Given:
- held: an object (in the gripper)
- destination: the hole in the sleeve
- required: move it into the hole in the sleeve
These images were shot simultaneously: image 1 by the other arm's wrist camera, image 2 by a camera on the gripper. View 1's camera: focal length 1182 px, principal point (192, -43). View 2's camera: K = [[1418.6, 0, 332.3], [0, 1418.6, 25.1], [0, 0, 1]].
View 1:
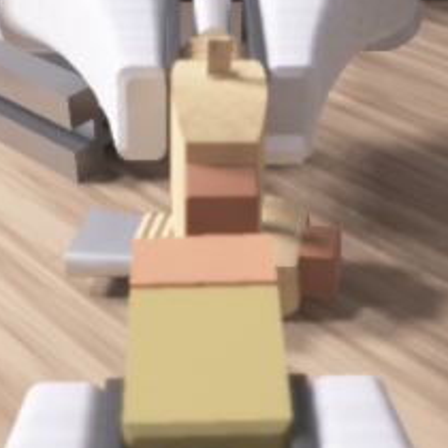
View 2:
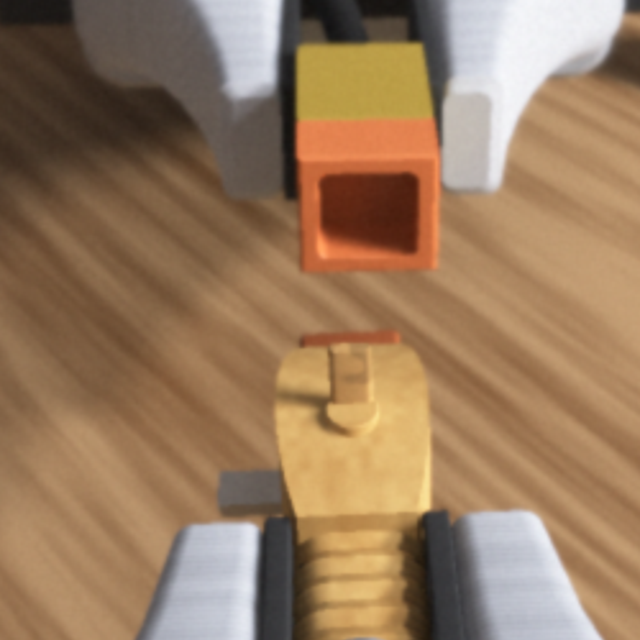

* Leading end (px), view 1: (221, 225)
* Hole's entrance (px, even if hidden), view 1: (203, 287)
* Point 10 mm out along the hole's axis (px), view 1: (202, 223)
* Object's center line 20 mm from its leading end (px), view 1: (216, 126)
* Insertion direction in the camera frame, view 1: [0.01, 0.44, -0.90]
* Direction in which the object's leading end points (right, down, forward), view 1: [0.01, 0.44, -0.90]
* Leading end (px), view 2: (350, 369)
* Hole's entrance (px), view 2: (368, 216)
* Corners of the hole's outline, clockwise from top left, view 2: (317, 175), (418, 173), (417, 256), (319, 258)
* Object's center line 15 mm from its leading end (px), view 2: (355, 494)
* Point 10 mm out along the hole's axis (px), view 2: (372, 278)
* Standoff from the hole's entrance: 16.1 mm
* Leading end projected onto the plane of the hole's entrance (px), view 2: (345, 261)
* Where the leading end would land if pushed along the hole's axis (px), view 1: (226, 326)
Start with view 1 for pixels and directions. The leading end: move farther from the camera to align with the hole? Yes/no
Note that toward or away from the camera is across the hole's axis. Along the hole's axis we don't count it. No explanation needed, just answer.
No
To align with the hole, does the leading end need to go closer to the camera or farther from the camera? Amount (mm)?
5.3 mm closer
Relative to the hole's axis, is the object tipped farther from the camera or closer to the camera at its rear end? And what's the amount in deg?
0 deg
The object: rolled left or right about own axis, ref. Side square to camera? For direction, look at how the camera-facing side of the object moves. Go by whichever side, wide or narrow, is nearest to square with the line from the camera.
Right
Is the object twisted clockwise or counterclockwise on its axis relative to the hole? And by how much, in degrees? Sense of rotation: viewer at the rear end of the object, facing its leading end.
1 deg counterclockwise
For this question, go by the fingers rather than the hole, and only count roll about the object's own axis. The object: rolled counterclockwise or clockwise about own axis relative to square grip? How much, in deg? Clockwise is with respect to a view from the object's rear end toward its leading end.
0 deg
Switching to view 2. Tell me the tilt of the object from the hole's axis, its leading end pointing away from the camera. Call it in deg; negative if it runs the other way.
0
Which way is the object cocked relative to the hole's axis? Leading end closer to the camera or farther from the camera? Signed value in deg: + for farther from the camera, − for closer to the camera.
0
